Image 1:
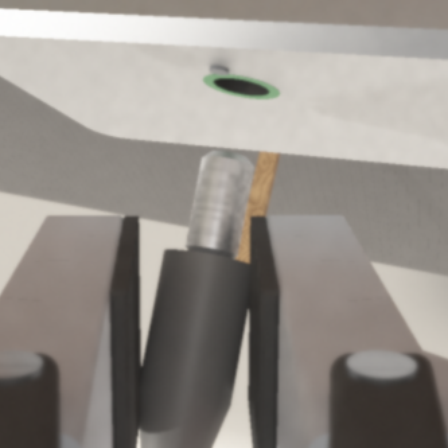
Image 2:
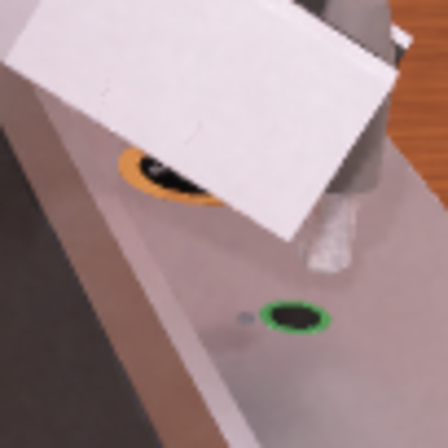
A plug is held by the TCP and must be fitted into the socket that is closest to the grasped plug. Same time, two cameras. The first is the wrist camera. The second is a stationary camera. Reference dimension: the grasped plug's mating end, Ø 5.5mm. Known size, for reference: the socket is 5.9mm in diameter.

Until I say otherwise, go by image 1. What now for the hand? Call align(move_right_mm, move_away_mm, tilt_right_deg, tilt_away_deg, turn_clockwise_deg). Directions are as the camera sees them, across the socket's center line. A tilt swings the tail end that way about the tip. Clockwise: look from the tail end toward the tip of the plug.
align(-0.2, -2.6, -1, -1, 0)
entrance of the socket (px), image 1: (241, 86)
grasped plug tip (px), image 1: (229, 155)
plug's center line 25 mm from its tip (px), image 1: (184, 394)
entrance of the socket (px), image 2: (295, 317)
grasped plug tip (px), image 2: (324, 266)
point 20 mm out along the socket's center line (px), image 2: (312, 154)
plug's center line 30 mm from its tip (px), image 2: (356, 14)
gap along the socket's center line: 6.8 mm
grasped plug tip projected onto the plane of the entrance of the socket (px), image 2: (318, 319)
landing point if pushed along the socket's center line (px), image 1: (241, 93)
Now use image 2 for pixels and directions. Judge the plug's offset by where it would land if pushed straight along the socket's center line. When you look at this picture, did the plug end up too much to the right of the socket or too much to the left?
right
